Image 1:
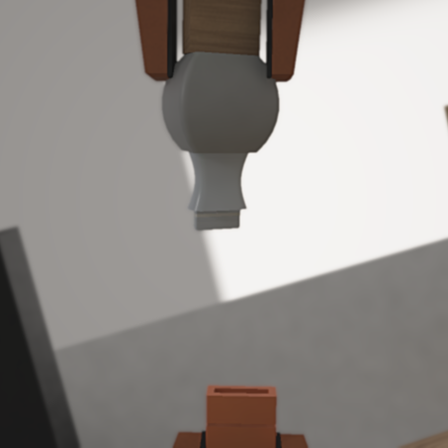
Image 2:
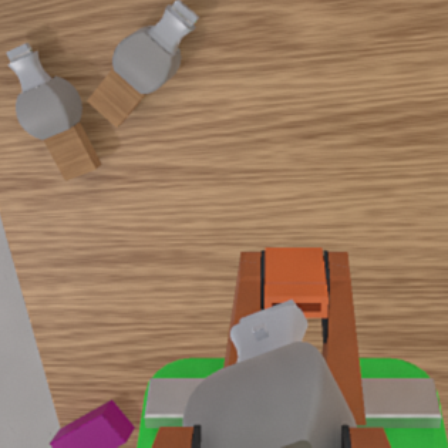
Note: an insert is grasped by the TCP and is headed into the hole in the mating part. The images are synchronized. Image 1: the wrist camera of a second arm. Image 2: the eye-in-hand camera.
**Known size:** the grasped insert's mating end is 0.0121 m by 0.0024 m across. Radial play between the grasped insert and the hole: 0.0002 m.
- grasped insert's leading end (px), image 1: (217, 229)
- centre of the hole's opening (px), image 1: (241, 390)
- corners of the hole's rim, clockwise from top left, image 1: (214, 388), (268, 389), (269, 393), (213, 392)
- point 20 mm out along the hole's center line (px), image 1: (242, 304)
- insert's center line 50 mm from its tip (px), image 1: (221, 29)
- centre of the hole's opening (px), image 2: (296, 307)
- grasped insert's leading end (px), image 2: (268, 313)
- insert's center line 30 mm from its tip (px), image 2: (270, 418)
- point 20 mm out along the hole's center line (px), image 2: (298, 355)
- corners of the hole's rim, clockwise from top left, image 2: (271, 302), (321, 302), (321, 312), (271, 312)
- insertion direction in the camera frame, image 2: [0.00, -0.30, 0.95]
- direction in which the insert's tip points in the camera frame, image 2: [-0.01, -0.37, 0.93]
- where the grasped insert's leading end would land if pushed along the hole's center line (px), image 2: (268, 234)
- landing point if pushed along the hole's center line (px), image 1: (215, 360)

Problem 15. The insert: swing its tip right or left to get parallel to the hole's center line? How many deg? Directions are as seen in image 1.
right, 1 deg

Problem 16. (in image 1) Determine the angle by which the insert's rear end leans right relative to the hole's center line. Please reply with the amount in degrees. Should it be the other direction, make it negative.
1

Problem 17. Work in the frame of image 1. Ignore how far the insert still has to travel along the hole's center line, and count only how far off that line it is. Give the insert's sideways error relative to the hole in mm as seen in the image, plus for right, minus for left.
-6.4 mm

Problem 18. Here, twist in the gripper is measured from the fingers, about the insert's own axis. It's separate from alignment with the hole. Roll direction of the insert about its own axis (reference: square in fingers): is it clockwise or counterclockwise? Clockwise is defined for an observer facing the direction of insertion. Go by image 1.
counterclockwise

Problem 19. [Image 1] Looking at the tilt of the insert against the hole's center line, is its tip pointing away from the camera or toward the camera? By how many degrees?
away, 4 deg

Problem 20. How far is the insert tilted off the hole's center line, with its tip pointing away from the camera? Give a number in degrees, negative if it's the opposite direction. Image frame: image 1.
4

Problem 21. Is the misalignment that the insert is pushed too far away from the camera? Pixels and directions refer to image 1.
Yes

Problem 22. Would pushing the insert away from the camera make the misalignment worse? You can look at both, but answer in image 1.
Yes

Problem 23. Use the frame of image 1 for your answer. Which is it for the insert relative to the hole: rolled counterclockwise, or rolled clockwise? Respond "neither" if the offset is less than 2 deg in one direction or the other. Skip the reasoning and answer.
counterclockwise

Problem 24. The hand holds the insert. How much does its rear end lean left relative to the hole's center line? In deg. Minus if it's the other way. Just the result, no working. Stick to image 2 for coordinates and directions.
-1

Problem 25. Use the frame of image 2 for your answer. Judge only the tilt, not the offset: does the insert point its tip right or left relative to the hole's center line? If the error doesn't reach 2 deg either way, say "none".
none
